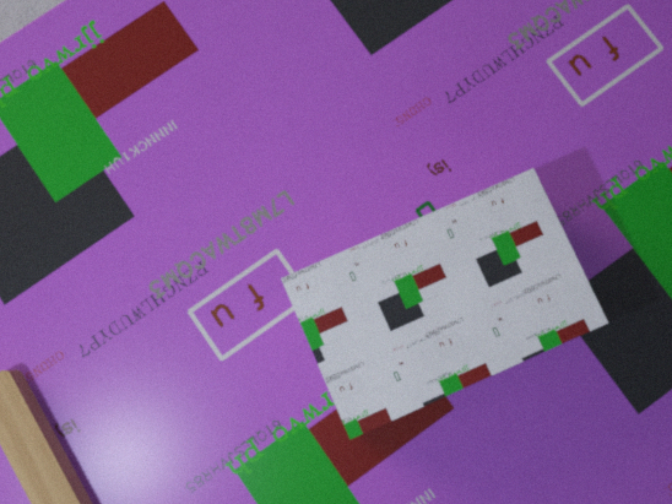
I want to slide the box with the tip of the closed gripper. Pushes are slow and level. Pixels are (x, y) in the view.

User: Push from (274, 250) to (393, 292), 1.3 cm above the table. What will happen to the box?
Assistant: It slides, and turns counterclockwise by about 20° (seen from above).
